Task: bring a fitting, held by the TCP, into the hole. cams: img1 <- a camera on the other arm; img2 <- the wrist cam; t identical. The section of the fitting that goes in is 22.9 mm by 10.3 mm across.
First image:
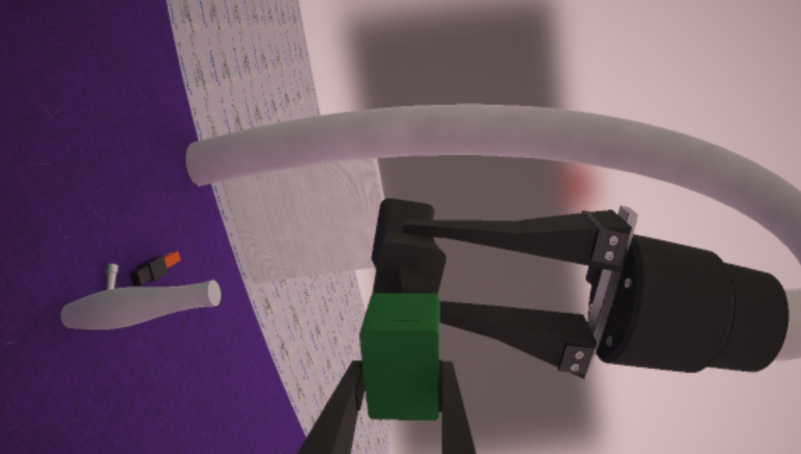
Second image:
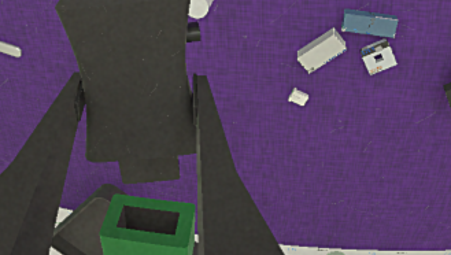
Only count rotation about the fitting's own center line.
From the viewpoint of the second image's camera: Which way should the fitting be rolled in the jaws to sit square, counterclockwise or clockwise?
clockwise

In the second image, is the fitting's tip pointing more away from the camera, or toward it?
away

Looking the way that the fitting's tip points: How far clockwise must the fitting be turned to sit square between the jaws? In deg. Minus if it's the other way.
3

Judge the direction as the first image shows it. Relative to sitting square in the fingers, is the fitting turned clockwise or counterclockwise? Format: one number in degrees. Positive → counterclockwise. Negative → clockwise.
-3
